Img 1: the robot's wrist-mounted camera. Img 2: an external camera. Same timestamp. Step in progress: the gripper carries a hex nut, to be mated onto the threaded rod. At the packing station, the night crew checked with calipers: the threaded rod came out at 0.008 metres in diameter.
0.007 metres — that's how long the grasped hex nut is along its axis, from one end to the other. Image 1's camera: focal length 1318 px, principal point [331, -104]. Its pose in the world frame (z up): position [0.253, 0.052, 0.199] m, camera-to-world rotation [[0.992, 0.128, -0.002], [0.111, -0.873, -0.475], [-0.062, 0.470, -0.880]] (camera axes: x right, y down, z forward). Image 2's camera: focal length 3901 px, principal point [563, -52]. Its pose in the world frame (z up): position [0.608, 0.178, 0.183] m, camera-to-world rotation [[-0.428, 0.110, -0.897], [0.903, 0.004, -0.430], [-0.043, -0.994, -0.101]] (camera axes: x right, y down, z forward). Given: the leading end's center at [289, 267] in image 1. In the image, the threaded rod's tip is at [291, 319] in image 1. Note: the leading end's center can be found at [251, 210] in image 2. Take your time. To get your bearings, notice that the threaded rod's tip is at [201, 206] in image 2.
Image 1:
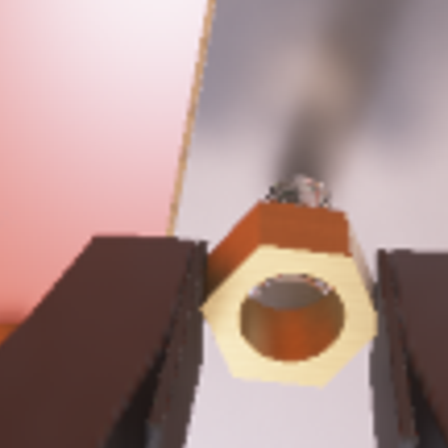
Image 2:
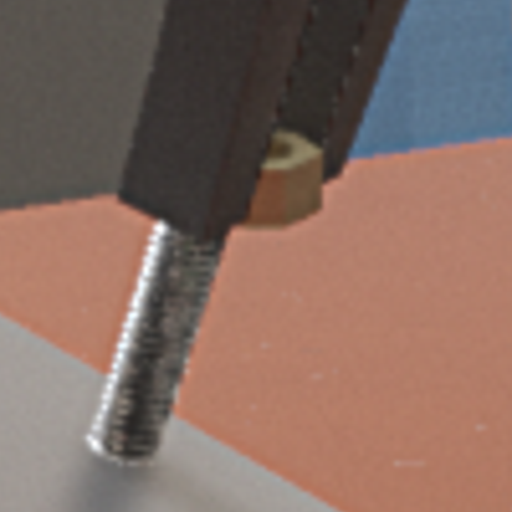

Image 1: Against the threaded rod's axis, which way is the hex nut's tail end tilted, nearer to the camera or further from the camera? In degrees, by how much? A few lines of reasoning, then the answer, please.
Leading end at [289, 267]
10 mm back along its center line: [293, 344]
If it were straight, that would be at [286, 314]
The difference has a component of 31.9 px further from the camera
At about 12.4 px/mm, that's 31.9 / 12.4 = 2.6 mm
Its tail end leans asin(2.6 / 10) = 15° that way, so its leading end points nearer to the camera
Final answer: 15 degrees further

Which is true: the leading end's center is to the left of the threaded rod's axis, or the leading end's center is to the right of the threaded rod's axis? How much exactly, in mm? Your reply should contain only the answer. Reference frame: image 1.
0.5 mm left

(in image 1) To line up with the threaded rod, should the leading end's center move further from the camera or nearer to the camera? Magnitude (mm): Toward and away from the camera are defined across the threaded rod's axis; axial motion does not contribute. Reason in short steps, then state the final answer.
Image 1: leading end at [289, 267], threaded rod at [291, 319]
Image 2: leading end at [251, 210], threaded rod at [201, 206]
Let g be the gap along the axis, d the offset away from image 1's camera, and s the offset to the right in image 1
s ≈ -0.5 mm
In image 1 it looks -4.2 mm out along the axis: 0.39 g + 0.92 d = -4.2
In image 2 it looks 1.3 mm out along the axis: 0.93 g + 0.14 d - 0.35 s = 1.3
Solving: g = 2.0 mm, d = -5.4 mm
Final answer: 5.4 mm further
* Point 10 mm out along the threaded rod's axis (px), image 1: [289, 370]
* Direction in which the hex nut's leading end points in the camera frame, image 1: [-0.06, -0.34, 0.94]
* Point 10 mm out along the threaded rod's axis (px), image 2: [227, 123]
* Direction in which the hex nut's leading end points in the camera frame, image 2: [-0.05, 0.96, 0.26]
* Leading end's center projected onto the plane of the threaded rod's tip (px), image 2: [246, 226]
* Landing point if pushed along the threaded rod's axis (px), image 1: [289, 258]

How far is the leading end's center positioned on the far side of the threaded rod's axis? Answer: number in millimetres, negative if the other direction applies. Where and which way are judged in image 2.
-1.5

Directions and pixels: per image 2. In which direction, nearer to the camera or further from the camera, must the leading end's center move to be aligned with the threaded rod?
Further

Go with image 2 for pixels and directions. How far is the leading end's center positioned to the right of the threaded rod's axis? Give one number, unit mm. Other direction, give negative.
+5.2

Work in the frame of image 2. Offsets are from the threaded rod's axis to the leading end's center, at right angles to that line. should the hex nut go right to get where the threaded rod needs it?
no
